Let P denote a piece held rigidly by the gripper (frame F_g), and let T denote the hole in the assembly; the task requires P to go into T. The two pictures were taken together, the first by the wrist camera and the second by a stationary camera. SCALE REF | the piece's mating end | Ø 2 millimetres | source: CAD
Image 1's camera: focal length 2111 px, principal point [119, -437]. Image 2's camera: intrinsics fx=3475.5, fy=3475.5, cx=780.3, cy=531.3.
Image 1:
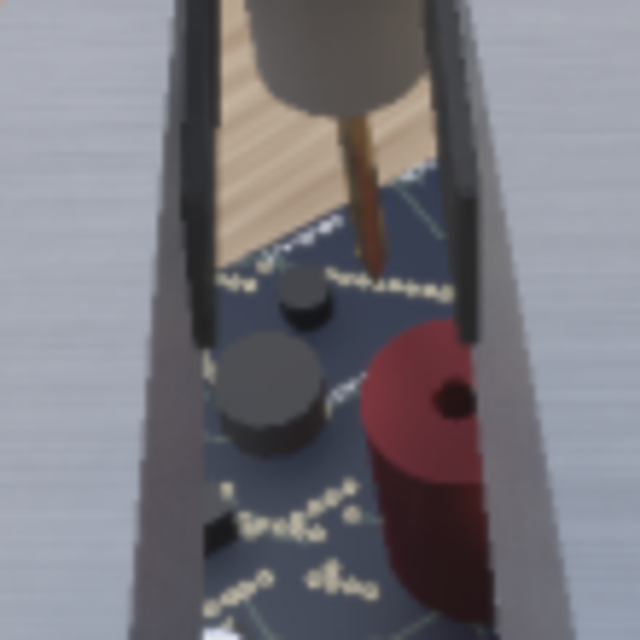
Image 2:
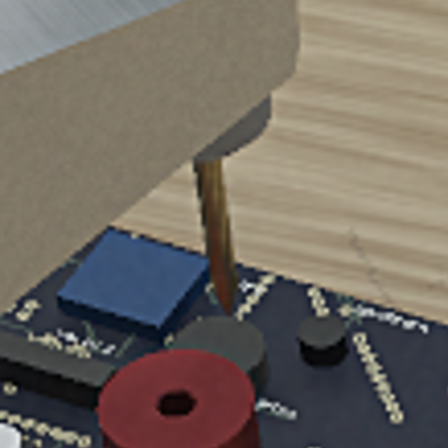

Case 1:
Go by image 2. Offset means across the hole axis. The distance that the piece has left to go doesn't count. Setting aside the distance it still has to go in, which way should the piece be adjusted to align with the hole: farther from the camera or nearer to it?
Nearer

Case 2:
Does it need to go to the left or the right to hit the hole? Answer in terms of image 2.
left

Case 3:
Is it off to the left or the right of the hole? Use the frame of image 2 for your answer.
right

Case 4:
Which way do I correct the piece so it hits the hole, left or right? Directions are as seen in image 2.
left
